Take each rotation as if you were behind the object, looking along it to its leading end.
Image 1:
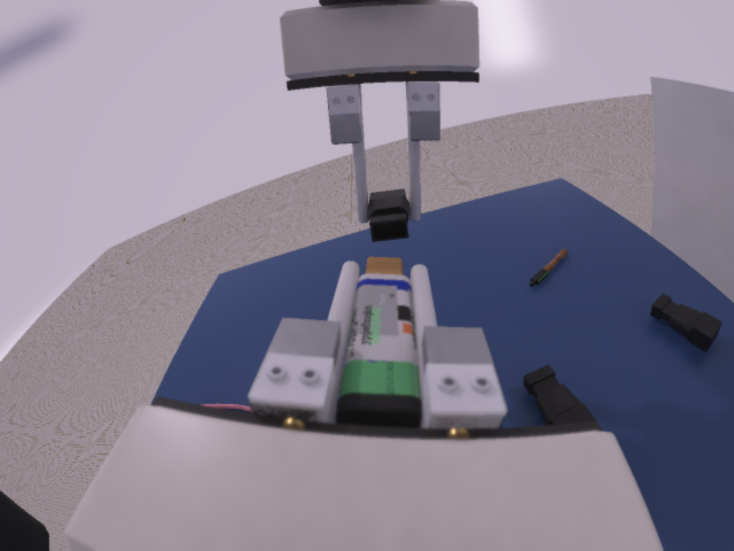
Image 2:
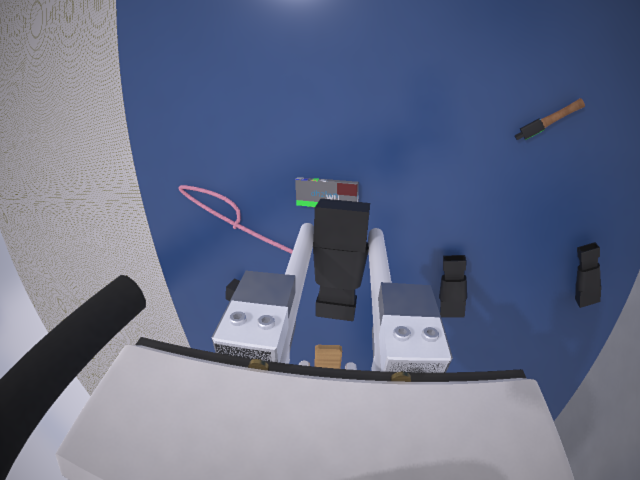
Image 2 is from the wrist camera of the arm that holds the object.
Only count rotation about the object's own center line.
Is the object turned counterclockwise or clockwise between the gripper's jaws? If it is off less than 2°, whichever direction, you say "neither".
Clockwise
